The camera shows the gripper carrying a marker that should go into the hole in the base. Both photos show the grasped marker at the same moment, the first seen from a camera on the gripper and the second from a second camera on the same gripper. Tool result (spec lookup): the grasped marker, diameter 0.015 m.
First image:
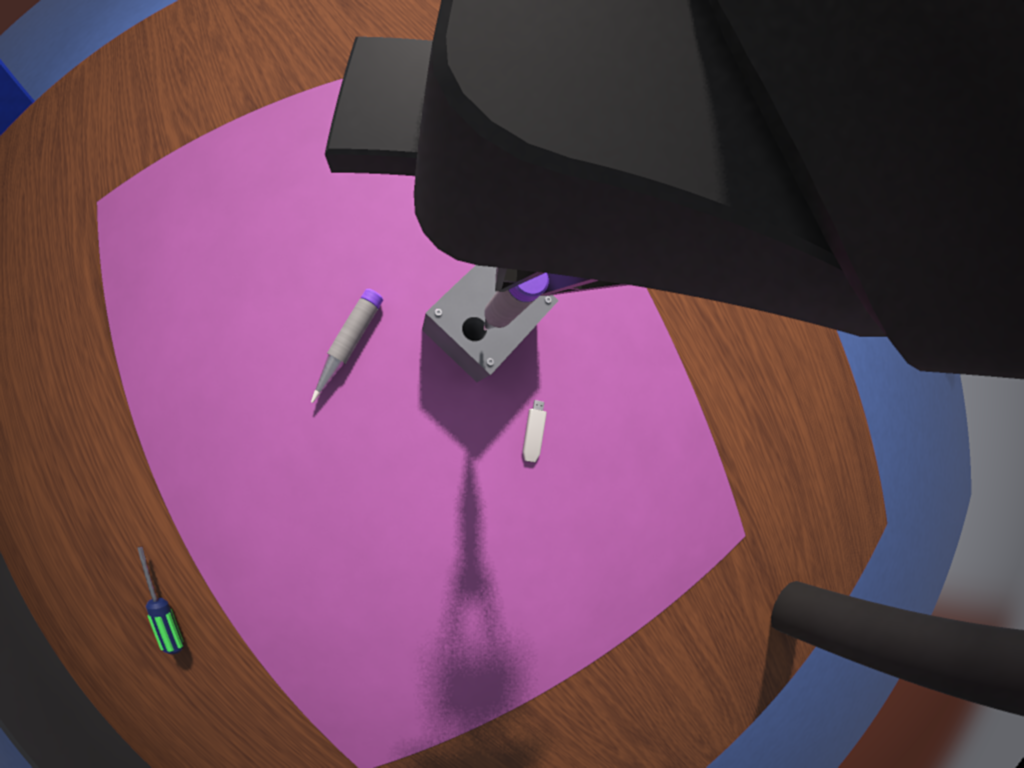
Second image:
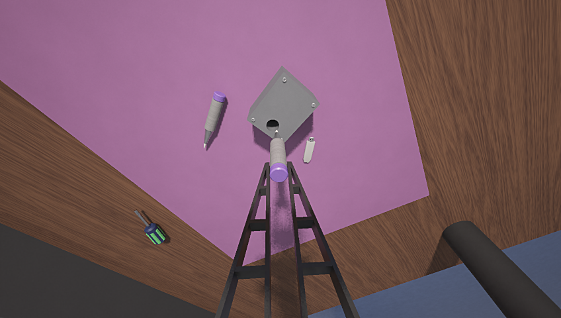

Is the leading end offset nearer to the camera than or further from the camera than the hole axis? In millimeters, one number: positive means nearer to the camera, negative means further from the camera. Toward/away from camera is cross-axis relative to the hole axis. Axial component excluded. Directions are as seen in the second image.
-2.0
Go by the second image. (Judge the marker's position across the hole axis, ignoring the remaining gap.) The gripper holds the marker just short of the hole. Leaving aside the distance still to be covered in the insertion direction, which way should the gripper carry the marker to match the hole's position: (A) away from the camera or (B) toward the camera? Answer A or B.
B
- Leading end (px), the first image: (484, 329)
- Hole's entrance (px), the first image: (474, 329)
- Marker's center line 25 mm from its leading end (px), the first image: (494, 318)
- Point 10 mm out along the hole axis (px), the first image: (477, 325)
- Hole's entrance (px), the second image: (272, 125)
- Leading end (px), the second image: (276, 130)
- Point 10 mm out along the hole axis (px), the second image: (272, 129)
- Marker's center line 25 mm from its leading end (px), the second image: (277, 140)
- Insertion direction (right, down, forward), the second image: [-0.04, -0.54, 0.84]
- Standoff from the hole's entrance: 10.1 mm
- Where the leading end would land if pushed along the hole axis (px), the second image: (276, 126)
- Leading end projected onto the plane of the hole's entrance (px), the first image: (481, 332)
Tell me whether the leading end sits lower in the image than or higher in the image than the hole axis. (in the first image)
Lower
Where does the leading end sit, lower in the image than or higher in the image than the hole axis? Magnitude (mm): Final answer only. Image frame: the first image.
2.2 mm lower
